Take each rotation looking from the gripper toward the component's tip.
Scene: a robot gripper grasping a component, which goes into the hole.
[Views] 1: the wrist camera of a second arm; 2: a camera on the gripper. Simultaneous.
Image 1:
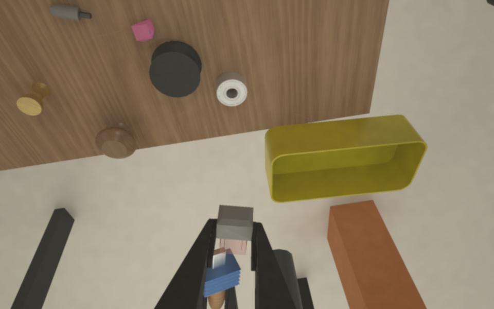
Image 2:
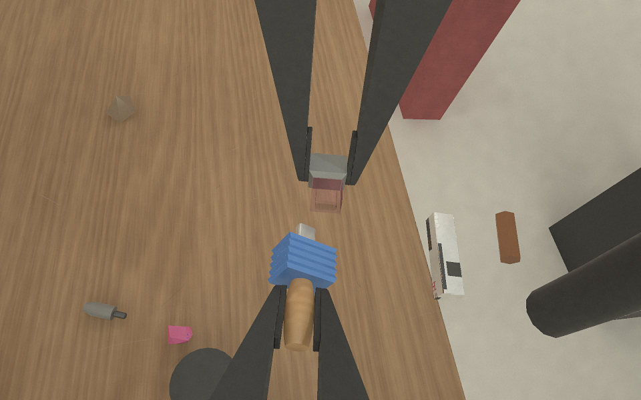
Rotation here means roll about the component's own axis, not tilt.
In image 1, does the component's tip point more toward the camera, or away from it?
toward
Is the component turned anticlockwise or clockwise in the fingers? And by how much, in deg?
27 degrees clockwise
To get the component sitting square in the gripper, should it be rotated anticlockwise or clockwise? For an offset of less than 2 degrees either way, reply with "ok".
anticlockwise
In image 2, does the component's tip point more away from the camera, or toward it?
away
